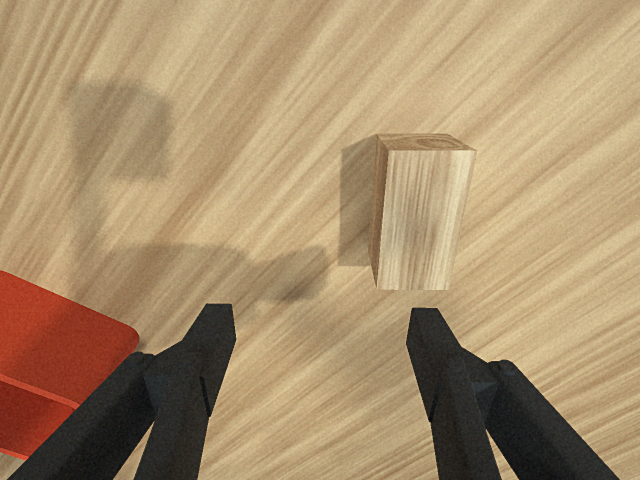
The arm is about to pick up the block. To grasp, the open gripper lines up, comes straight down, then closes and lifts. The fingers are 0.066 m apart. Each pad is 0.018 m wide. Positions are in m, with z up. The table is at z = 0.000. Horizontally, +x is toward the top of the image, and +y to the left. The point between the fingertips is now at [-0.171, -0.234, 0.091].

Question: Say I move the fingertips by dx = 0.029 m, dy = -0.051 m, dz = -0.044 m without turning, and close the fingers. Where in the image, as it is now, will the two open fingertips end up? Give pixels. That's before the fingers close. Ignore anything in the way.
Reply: [363, 208] and [509, 211]

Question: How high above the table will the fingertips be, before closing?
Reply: 0.047 m

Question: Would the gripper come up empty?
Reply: Yes

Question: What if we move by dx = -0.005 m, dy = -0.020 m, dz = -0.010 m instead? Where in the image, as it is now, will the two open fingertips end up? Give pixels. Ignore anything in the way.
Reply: [289, 316] and [450, 320]

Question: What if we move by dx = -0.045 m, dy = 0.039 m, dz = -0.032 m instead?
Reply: [184, 346] and [310, 349]

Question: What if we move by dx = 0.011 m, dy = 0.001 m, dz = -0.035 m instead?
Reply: [248, 252] and [392, 255]
